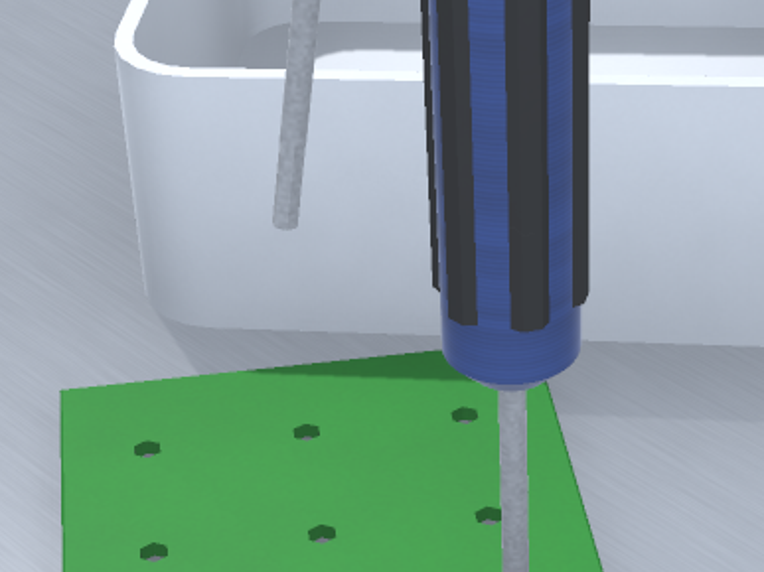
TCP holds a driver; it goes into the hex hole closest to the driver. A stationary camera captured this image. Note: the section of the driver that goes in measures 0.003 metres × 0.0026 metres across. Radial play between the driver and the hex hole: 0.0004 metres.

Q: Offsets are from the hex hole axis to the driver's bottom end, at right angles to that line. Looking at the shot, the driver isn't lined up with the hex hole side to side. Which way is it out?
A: Left

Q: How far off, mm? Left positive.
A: 1.4 mm

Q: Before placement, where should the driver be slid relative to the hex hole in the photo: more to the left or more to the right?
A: It should be slid more to the right.

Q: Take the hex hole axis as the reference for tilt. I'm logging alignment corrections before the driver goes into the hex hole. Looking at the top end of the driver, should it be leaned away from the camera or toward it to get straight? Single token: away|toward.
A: toward

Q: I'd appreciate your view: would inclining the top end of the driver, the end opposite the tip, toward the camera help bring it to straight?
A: Yes

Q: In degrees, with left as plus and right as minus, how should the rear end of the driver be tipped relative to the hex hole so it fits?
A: +9.6°
